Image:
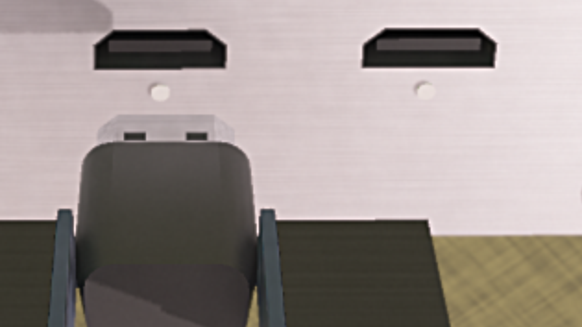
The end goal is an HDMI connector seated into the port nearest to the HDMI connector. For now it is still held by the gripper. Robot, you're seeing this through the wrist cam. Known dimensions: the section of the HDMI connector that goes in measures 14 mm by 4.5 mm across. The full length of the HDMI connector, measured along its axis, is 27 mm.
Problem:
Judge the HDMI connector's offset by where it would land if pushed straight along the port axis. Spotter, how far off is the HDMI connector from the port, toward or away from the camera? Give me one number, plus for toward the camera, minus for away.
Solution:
-3.1 mm
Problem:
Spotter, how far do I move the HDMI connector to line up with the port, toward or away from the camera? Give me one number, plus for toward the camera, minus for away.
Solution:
+3.1 mm
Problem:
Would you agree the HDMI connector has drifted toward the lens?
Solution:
No
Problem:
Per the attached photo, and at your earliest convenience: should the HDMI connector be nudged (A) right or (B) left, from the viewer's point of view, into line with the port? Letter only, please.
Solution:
B
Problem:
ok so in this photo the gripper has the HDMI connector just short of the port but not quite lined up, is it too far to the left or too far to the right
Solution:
too far to the right
